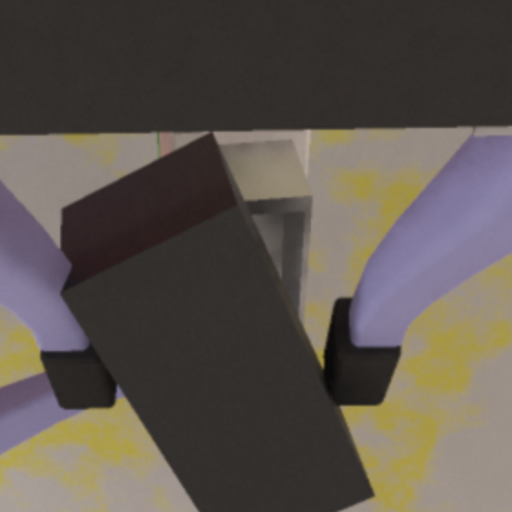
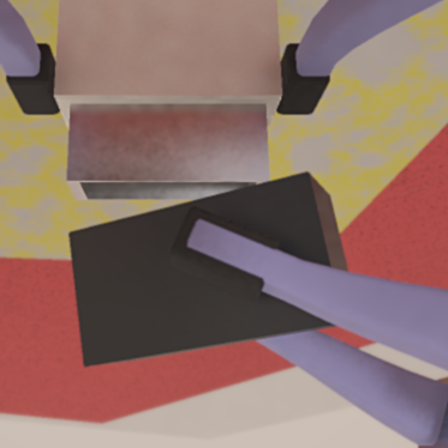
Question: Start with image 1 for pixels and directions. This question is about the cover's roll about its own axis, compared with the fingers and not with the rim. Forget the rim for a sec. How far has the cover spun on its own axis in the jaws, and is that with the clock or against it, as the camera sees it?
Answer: 24 degrees against the clock
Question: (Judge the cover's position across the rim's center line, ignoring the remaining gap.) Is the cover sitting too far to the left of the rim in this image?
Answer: Yes
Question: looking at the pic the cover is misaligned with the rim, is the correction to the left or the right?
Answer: to the right
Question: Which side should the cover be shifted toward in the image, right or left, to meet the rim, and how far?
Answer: Right, 5.9 mm
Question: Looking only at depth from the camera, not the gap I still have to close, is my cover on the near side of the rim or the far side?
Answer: It's on the near side.
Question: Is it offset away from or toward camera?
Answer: Toward
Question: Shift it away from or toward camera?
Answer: Away
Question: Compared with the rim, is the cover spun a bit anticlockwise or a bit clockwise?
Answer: anticlockwise
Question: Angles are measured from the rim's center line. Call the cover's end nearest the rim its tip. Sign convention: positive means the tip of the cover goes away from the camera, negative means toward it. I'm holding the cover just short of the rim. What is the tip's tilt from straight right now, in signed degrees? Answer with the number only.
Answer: 9
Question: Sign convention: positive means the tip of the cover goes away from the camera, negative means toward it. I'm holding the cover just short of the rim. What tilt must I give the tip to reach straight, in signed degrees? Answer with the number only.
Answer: -9
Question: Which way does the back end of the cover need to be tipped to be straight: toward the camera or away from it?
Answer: The back end needs to be tipped away from the camera.
